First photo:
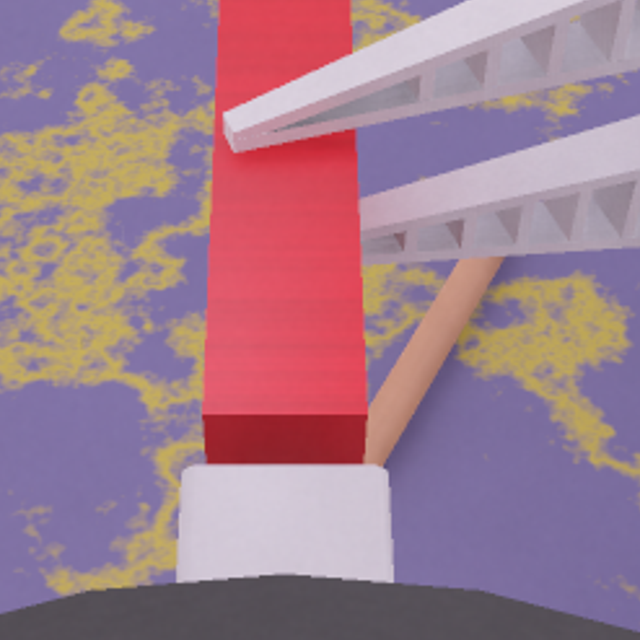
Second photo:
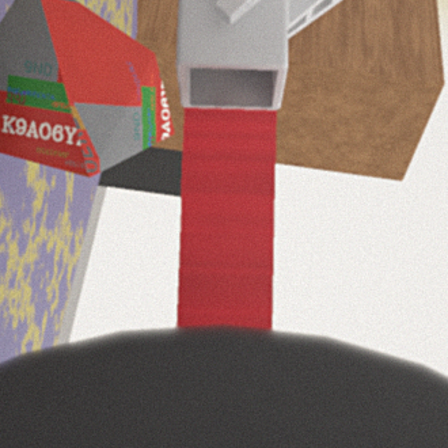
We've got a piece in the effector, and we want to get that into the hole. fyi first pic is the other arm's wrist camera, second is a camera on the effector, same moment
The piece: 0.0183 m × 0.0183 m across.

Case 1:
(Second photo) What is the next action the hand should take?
It's lined up and straight, so guide it straight in.
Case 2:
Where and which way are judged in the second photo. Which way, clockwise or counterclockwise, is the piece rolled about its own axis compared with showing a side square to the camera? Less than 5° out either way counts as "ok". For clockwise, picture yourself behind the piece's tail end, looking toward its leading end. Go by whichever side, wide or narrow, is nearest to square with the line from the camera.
ok
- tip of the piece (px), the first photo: [285, 464]
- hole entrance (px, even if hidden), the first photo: [285, 523]
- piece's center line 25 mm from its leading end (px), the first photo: [285, 306]
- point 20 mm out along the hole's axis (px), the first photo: [285, 387]
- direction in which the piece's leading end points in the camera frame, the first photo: [0.00, 0.83, -0.56]
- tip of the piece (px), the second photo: [230, 126]
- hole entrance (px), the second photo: [231, 88]
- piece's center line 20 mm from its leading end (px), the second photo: [227, 218]
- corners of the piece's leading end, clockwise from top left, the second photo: [184, 107], [276, 109], [270, 143], [188, 140]
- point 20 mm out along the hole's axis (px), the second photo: [228, 179]
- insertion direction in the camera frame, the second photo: [0.03, -0.99, 0.15]
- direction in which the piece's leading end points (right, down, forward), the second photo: [0.03, -0.99, 0.15]
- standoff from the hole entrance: 8.3 mm
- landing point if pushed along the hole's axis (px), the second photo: [231, 88]
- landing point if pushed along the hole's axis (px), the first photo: [285, 523]
